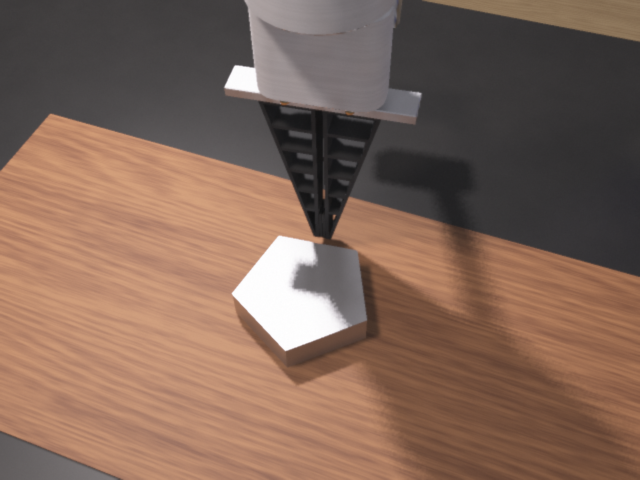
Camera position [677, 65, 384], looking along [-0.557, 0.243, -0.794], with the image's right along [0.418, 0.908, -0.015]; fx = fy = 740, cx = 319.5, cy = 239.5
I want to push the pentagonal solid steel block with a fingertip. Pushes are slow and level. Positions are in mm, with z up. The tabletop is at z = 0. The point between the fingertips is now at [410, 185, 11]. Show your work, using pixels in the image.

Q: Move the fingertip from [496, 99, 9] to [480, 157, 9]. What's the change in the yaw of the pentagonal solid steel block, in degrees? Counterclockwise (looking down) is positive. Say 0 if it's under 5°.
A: Center of mass: [304, 297]
Path: [249, 395] to [330, 333]
Looking along the push, its line passes 28 mm right of the center of mass.
Pushing on the right turns it counterclockwise.
Answer: 29
